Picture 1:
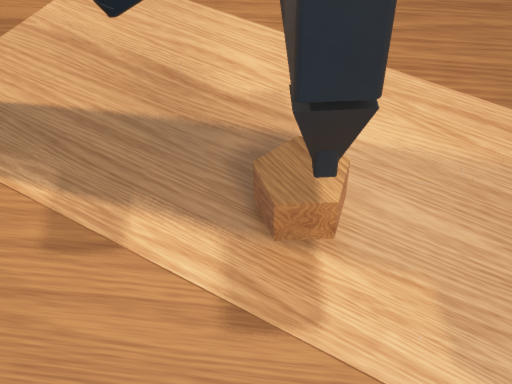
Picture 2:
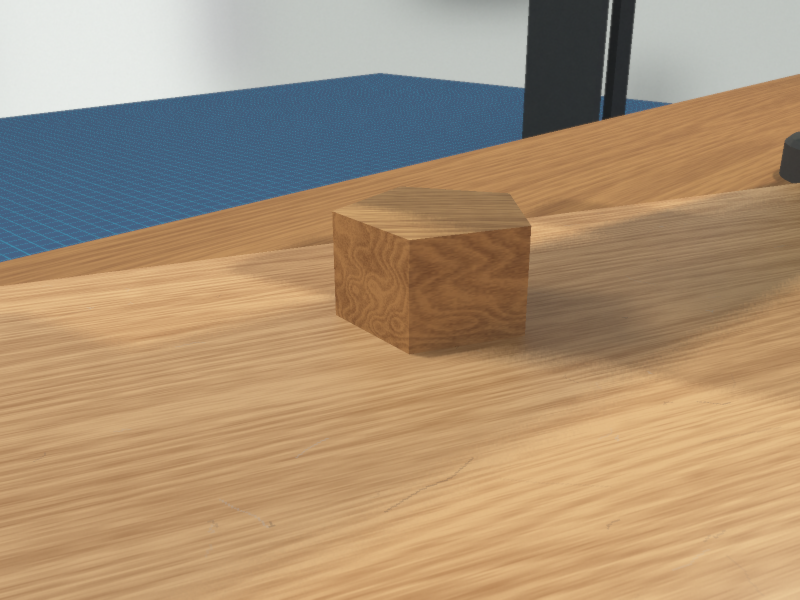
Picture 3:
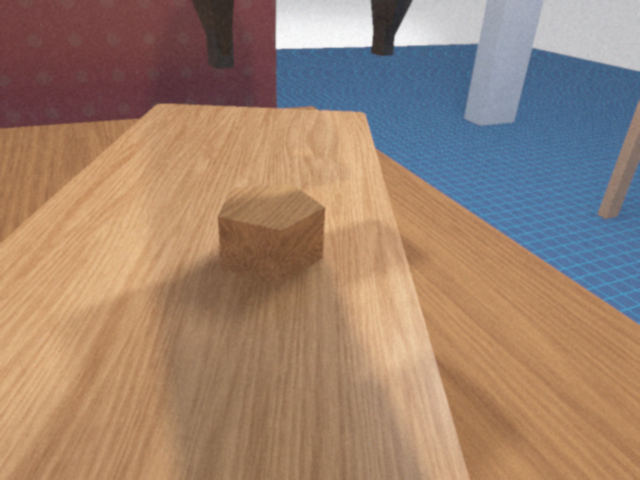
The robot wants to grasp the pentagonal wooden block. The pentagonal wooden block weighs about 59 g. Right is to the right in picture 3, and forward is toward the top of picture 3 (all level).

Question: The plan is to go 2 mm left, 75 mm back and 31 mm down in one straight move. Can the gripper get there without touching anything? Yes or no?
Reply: Yes
